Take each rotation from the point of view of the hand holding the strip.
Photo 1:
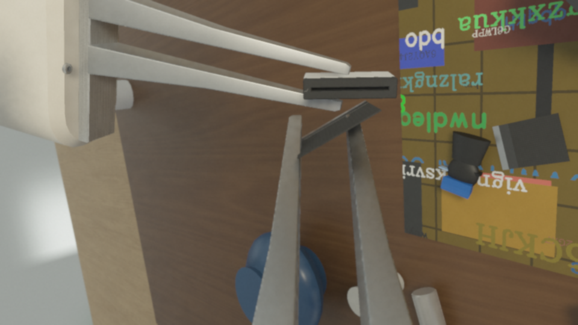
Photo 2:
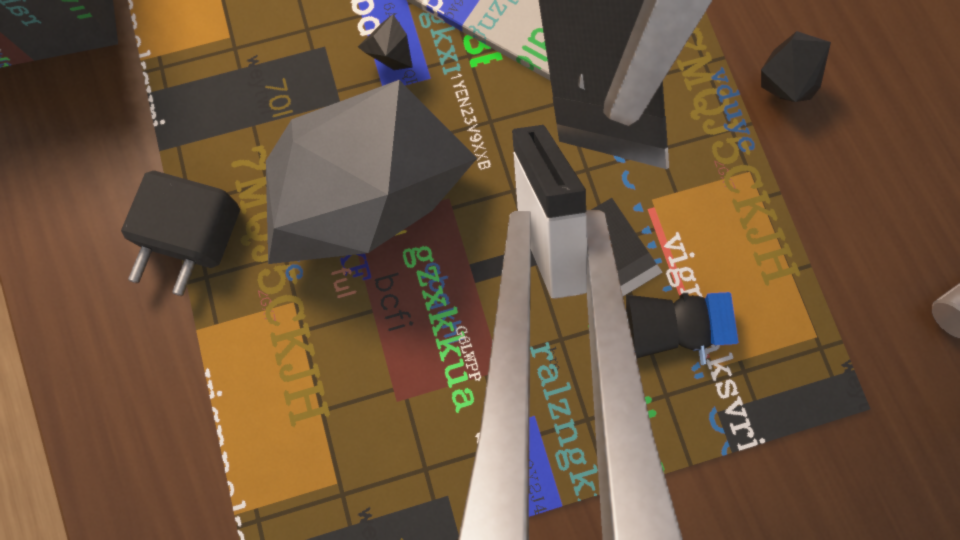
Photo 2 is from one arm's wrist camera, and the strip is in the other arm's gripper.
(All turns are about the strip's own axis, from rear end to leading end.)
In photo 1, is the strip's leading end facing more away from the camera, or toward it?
Away
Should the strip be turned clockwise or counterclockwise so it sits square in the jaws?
Clockwise
